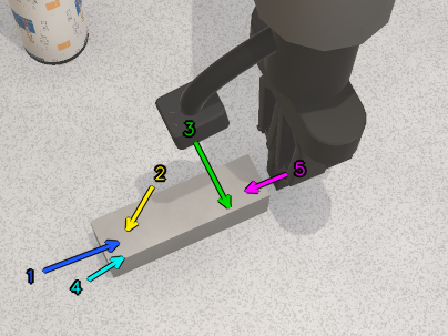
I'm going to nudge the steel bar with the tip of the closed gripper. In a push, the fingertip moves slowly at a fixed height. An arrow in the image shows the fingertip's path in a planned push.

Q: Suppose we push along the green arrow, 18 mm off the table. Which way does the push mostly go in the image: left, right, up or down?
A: down

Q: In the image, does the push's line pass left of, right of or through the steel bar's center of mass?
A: Right of it

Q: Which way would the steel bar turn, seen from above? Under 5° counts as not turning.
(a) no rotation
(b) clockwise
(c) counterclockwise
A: b
